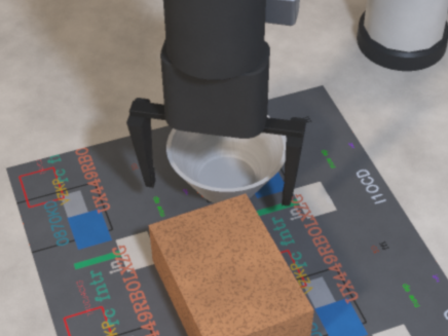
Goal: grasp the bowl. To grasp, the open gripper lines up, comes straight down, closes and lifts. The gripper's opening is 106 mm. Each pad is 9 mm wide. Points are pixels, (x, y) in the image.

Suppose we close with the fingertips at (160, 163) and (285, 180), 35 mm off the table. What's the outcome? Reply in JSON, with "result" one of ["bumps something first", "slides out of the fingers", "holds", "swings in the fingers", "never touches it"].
{"result": "holds"}
